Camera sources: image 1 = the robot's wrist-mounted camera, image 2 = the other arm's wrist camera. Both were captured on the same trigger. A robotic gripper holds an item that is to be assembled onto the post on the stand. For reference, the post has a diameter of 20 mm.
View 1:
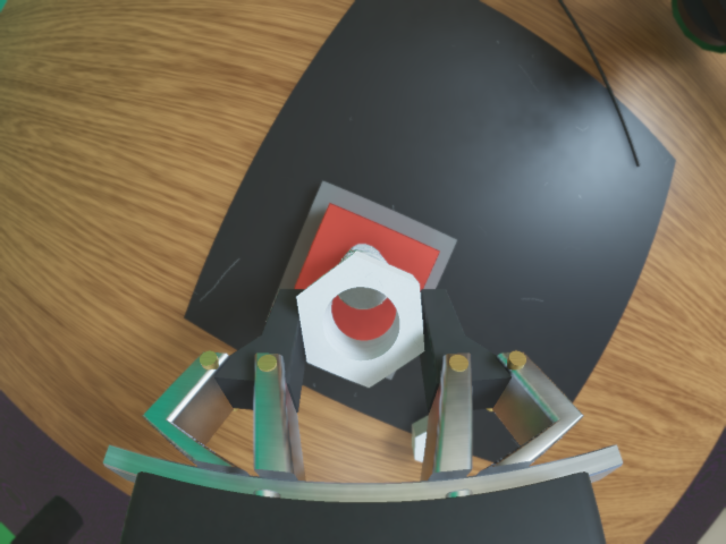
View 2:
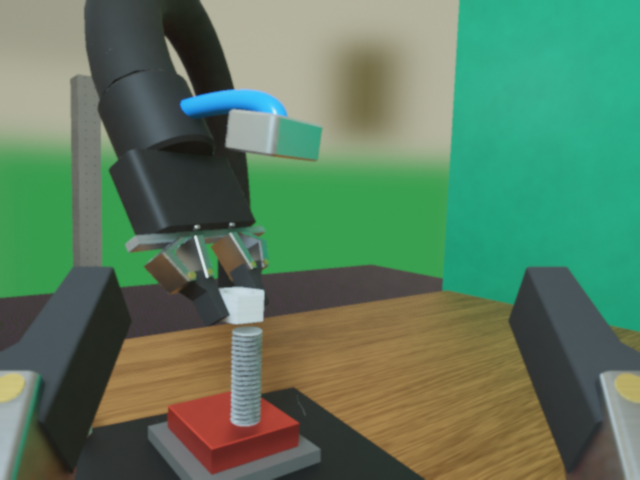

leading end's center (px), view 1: (363, 309)
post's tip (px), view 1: (363, 281)
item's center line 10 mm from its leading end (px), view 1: (362, 318)
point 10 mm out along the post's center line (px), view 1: (363, 286)
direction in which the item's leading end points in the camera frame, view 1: [0.04, -0.12, 0.99]
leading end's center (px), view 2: (237, 317)
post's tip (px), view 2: (247, 330)
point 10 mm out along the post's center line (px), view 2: (247, 314)
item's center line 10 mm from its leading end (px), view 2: (238, 302)
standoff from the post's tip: 7 mm
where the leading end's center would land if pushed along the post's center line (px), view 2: (237, 328)
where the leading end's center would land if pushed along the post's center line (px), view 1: (363, 304)
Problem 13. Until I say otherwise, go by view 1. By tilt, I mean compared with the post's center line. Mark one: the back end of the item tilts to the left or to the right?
left
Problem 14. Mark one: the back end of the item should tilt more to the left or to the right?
right
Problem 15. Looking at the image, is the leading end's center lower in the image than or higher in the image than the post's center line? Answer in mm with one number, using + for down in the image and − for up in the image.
+8
